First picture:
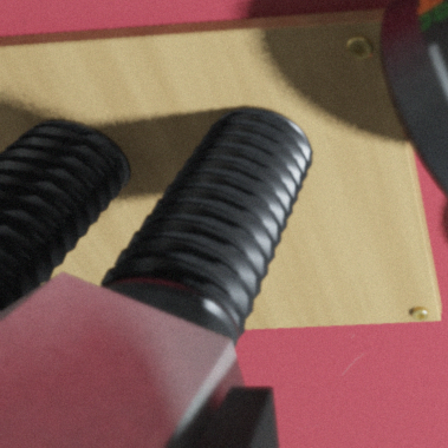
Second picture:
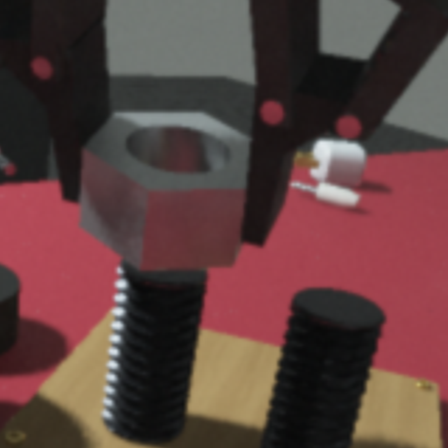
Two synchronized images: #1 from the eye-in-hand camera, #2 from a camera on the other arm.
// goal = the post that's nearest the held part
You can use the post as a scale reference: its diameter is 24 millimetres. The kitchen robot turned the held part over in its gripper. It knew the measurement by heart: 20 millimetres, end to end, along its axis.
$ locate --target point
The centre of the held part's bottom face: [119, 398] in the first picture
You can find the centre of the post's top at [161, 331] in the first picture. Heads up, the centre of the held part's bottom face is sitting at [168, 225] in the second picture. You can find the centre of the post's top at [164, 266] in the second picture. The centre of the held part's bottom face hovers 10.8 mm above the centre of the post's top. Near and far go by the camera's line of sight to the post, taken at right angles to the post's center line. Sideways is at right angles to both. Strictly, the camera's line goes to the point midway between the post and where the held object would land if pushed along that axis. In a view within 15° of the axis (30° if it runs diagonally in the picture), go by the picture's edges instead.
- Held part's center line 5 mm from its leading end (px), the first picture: [92, 433]
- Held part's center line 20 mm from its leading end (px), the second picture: [178, 149]
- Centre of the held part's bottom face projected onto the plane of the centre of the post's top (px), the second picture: [162, 267]
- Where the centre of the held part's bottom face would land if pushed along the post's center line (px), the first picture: [159, 327]
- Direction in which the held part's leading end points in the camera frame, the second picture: [-0.11, 0.75, 0.65]
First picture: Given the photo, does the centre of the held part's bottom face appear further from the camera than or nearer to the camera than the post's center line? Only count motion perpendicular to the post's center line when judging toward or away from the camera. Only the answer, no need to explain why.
Nearer
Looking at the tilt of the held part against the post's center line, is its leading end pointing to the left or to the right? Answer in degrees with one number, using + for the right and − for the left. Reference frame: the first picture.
10
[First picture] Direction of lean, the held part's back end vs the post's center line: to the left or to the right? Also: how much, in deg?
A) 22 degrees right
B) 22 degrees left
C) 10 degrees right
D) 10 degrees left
D
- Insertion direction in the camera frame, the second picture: [-0.13, 0.88, 0.47]
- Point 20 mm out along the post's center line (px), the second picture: [175, 188]
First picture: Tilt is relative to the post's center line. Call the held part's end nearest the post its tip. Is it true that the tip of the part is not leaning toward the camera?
Yes
